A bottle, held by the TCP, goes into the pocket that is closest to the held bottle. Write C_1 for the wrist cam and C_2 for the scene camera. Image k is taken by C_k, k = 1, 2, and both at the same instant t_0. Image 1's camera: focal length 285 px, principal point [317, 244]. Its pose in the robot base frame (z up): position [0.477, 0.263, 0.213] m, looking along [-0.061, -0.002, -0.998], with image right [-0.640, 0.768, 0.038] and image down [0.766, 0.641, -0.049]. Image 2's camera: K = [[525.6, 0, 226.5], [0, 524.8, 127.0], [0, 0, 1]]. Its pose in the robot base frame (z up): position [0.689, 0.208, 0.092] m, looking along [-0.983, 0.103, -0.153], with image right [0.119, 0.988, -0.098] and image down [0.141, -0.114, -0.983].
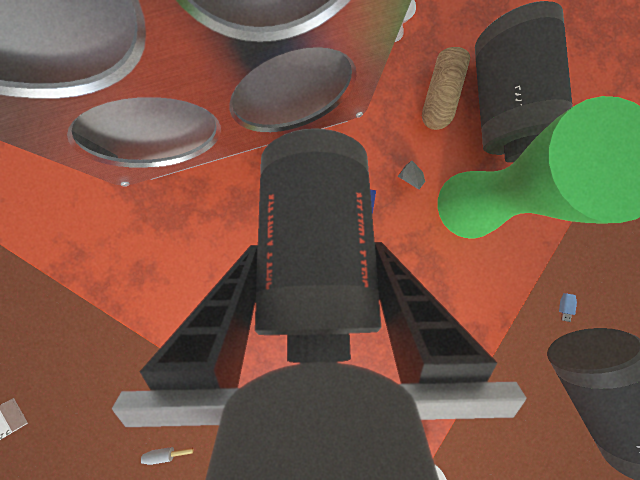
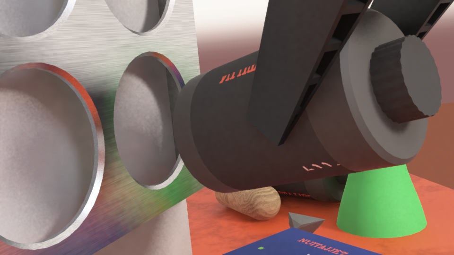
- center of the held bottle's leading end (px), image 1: [314, 161]
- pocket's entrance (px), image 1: [294, 98]
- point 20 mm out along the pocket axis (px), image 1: [305, 131]
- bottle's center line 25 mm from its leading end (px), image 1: [315, 200]
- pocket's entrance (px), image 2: [157, 120]
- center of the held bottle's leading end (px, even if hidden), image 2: [218, 132]
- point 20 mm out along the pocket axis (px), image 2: [190, 119]
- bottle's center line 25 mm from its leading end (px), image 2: [254, 122]
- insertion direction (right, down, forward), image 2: [-0.90, 0.02, 0.44]
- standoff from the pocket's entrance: 35.1 mm
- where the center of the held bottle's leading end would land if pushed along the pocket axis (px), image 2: [159, 133]
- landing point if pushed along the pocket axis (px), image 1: [296, 104]
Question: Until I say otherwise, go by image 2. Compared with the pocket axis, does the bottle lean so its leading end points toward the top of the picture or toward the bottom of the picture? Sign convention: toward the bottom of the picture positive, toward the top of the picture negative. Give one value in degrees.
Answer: 10.6
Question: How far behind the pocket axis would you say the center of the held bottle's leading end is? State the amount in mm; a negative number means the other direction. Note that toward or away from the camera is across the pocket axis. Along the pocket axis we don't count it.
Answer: 1.9
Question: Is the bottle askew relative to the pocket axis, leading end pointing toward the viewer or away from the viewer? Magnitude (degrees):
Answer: 18.8° away
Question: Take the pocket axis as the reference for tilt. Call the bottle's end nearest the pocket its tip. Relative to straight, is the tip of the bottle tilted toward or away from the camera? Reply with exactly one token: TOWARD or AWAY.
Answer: AWAY
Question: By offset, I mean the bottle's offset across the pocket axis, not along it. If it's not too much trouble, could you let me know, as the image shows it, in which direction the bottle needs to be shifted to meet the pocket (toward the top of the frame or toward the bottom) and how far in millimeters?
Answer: Toward the top of the frame, 7.0 mm
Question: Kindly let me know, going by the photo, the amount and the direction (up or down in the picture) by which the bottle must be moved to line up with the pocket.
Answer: Up, 7.0 mm
